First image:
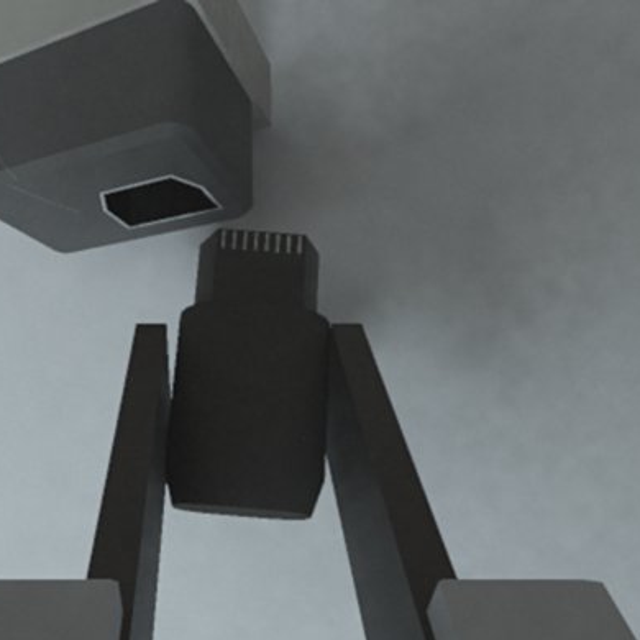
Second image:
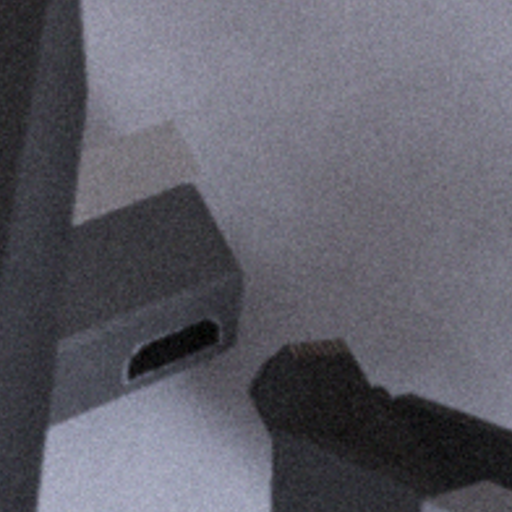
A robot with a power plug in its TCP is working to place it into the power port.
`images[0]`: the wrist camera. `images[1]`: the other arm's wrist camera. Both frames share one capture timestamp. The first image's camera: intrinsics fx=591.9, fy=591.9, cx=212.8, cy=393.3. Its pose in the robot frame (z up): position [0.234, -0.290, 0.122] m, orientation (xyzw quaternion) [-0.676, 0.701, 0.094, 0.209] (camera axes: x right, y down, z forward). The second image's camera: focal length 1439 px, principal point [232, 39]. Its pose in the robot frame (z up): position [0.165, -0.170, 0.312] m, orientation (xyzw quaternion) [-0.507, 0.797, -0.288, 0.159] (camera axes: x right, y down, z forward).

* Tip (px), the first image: [258, 251]
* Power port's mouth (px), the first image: [155, 202]
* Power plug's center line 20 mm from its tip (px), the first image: [251, 352]
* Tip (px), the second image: [300, 363]
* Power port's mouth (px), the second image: [173, 347]
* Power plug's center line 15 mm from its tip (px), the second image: [332, 418]
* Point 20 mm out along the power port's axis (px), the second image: [212, 425]
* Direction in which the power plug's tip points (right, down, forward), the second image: [-0.41, -0.64, 0.65]
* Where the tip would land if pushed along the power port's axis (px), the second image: [268, 304]
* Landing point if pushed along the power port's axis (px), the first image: [257, 174]
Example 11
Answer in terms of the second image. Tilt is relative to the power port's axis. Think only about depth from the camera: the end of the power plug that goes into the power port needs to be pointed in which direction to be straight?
Toward the camera
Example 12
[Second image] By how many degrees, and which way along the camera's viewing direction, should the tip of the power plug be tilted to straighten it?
8° toward the camera
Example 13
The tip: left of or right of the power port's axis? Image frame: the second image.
Right
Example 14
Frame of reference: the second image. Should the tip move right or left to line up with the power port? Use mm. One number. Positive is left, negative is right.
22.9
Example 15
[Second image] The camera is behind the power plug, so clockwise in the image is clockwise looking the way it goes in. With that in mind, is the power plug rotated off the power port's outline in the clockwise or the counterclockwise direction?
It's rotated off in the clockwise direction.
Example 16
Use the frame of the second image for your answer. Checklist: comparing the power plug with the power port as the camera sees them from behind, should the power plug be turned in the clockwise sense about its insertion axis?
No
